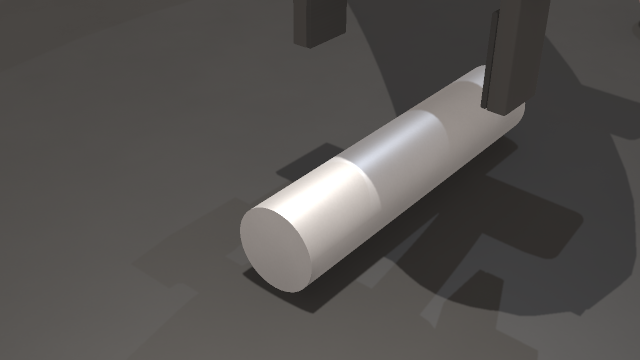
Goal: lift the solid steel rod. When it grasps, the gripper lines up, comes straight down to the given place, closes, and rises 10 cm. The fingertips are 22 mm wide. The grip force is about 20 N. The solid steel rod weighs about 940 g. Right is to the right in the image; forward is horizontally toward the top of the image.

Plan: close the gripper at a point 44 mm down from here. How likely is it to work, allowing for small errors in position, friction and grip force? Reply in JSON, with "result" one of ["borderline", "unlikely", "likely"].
{"result": "likely"}
